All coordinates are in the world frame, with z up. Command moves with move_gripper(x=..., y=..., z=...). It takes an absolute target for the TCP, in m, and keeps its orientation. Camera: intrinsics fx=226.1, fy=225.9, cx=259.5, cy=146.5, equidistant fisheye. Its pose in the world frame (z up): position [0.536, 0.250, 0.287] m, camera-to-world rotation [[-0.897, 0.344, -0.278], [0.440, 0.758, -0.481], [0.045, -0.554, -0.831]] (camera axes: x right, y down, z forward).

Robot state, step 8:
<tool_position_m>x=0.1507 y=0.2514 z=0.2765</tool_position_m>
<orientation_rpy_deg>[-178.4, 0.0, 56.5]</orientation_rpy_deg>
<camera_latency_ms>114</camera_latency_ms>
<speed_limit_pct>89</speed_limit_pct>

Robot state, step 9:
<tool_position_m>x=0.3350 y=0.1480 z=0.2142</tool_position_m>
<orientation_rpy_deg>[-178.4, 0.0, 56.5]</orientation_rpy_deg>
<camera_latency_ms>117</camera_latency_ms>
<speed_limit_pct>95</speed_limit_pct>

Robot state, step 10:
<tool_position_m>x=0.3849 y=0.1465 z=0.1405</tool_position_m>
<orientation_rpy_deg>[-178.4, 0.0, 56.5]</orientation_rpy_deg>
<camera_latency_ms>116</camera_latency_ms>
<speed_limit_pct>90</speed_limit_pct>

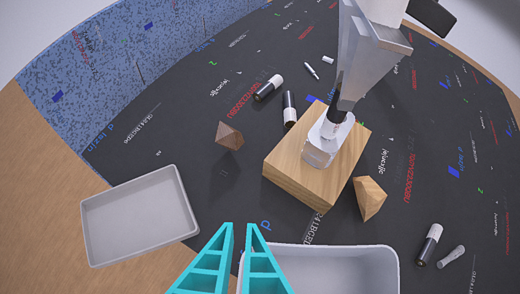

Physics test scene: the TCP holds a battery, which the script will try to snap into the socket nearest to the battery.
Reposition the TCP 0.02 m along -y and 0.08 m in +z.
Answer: move_gripper(x=0.3849, y=0.1265, z=0.2205)
